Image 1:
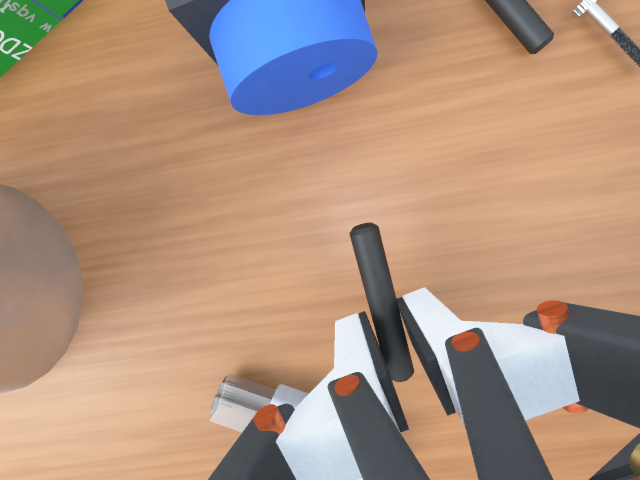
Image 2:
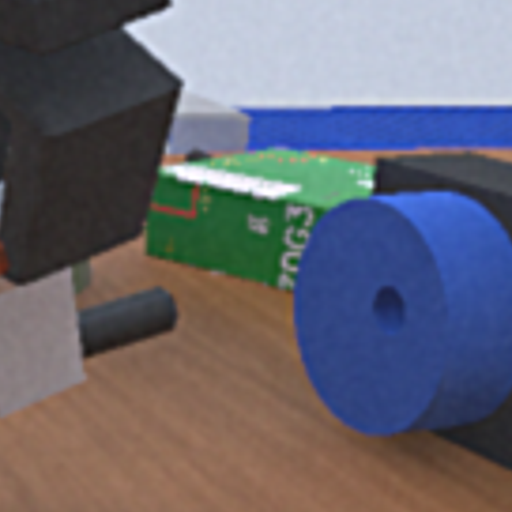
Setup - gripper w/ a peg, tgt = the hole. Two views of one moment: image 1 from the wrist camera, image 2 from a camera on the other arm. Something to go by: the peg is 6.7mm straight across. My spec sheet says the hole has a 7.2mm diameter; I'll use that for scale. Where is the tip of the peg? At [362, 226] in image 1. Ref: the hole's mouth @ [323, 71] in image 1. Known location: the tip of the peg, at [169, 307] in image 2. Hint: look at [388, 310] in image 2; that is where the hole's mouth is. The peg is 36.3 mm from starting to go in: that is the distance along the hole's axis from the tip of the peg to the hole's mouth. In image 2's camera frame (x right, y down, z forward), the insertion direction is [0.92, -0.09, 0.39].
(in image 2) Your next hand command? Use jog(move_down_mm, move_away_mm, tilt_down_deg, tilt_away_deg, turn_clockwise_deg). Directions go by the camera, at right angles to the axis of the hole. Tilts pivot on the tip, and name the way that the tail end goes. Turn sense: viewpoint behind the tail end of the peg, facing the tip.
jog(3.4, -1.6, -11, -8, 0)
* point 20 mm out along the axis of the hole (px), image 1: [351, 154]
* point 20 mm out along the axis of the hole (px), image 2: [275, 321]
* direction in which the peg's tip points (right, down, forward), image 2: [0.92, -0.28, 0.26]
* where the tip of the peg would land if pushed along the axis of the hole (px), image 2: [379, 287]
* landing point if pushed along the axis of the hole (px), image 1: [311, 71]

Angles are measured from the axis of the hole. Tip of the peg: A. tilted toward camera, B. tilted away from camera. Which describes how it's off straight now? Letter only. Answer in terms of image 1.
A

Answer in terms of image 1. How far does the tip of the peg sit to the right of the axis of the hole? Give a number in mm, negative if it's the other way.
-2.6
